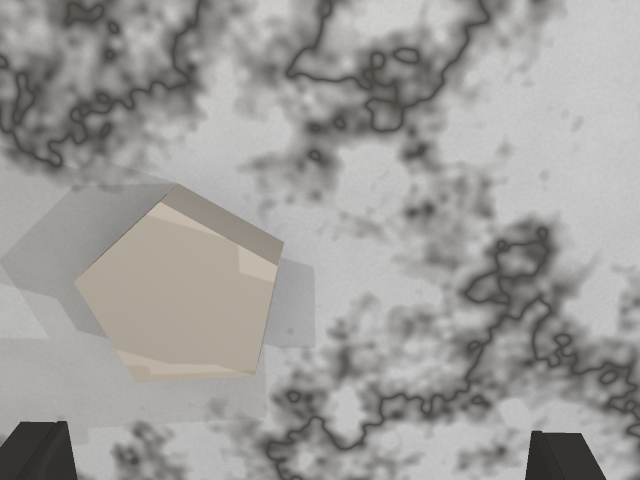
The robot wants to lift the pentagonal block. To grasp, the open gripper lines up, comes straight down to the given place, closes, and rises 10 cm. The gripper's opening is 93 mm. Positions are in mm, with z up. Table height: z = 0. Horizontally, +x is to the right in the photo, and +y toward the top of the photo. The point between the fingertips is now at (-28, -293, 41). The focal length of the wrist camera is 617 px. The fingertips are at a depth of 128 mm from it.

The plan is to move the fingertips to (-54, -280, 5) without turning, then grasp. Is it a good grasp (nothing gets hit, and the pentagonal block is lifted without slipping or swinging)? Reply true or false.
true

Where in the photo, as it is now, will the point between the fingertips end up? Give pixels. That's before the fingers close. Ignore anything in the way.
(204, 328)

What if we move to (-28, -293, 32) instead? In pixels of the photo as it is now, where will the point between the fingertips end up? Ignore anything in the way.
(300, 441)

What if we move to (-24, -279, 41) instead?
(315, 417)

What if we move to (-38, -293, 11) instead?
(266, 386)
